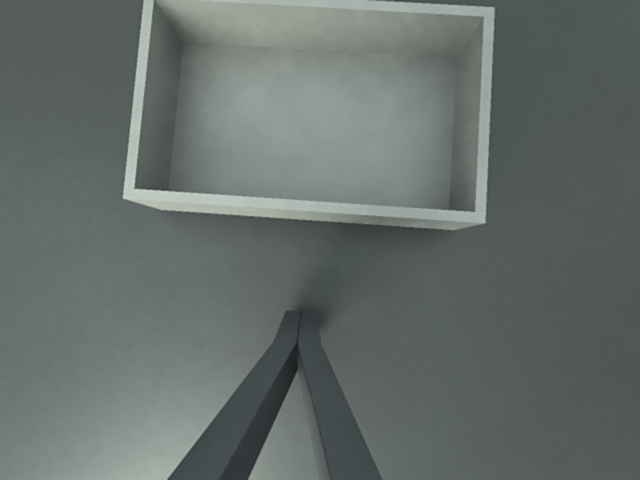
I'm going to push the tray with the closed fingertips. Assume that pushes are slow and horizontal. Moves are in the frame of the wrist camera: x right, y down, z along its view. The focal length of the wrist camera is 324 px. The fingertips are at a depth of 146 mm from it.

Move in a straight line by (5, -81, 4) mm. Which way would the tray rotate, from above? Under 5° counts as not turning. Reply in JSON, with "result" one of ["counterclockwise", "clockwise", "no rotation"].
{"result": "no rotation"}

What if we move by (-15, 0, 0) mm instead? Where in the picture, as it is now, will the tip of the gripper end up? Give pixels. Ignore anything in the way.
(268, 324)

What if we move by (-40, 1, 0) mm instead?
(212, 327)
